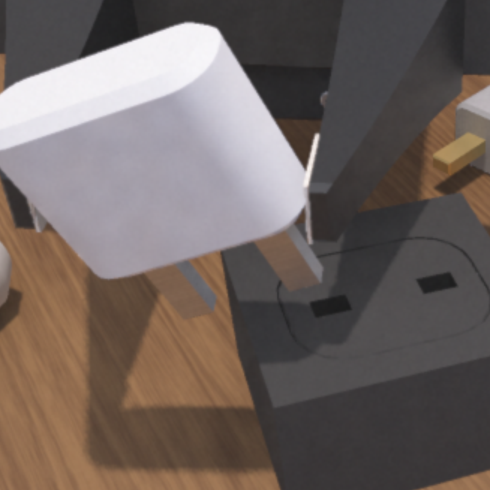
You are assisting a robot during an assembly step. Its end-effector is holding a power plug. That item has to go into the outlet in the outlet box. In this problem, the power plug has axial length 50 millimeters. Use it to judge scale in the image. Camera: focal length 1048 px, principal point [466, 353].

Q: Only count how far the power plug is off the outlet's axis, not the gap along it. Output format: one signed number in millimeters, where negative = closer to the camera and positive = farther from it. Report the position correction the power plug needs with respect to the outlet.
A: 7.8

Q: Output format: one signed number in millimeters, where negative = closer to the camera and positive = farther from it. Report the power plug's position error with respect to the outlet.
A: -7.8

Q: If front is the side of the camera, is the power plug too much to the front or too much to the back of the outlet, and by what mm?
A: Too much to the front, 7.8 mm.

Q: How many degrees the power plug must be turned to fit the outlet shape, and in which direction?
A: 22° counterclockwise

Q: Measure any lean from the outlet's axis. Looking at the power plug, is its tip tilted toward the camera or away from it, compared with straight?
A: away

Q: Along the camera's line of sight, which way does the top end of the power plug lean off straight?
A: Toward the camera

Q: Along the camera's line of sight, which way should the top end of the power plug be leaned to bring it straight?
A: Away from the camera

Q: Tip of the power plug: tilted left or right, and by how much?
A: Right by 22°

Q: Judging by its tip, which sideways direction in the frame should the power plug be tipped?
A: Left

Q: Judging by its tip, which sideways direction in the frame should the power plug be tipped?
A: Left

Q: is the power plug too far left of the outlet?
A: yes
